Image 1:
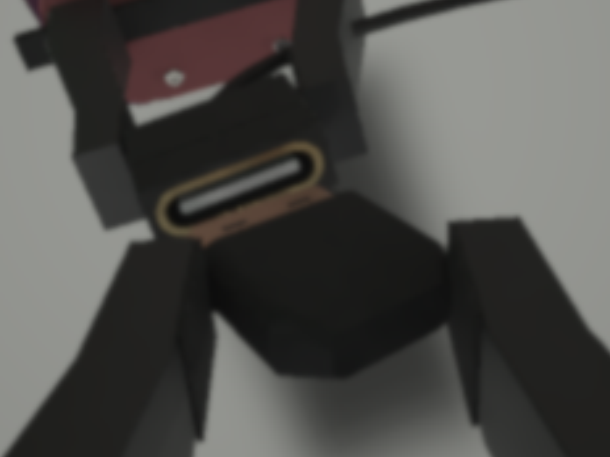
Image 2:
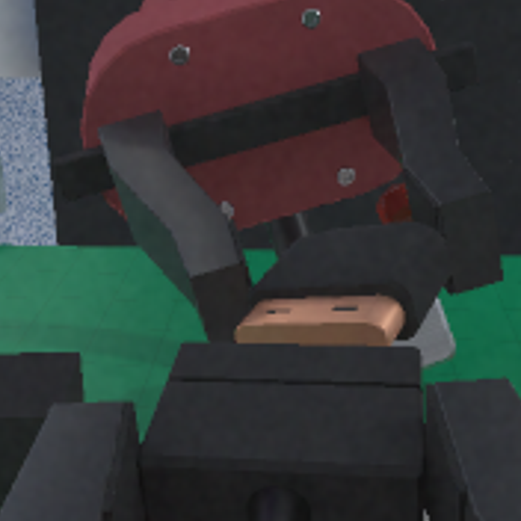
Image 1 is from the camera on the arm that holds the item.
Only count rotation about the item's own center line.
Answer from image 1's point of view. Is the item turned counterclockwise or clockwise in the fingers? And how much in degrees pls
clockwise, 3°
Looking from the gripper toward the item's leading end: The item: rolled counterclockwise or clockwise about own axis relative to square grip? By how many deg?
clockwise, 3°
